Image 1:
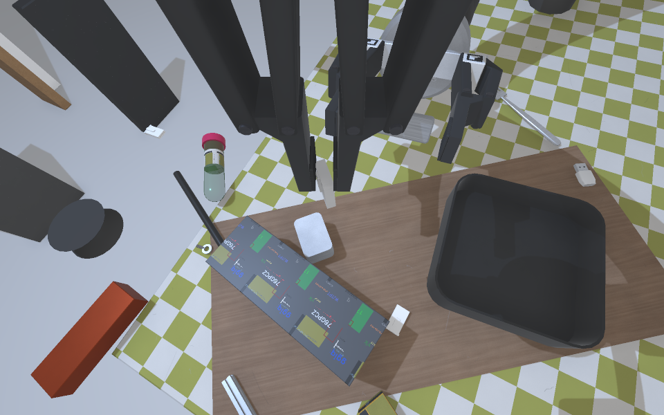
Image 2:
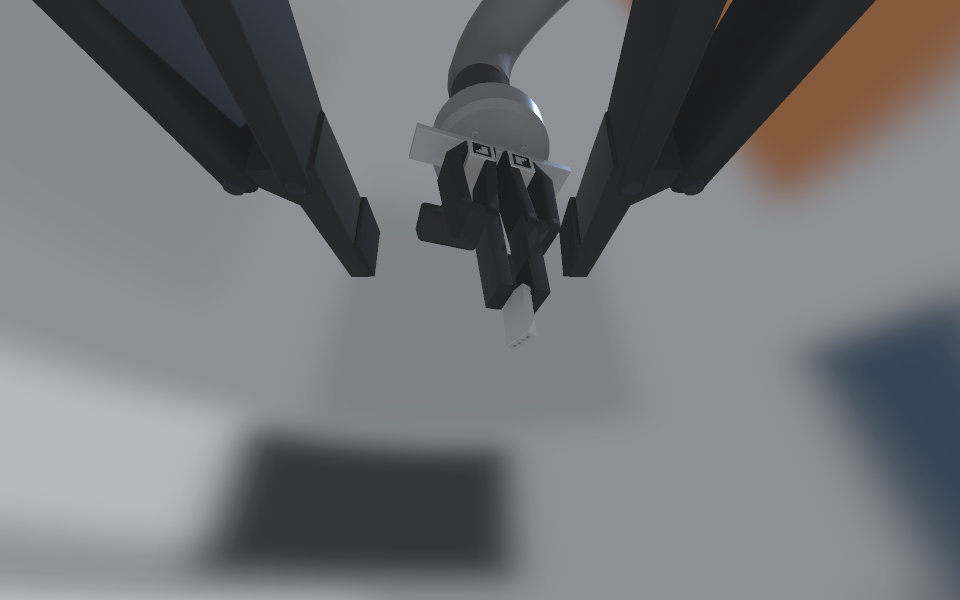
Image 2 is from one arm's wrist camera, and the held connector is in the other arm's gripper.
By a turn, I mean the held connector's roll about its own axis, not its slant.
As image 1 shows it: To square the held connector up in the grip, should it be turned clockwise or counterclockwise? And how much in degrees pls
clockwise, 18°
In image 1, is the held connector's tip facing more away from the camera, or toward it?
away
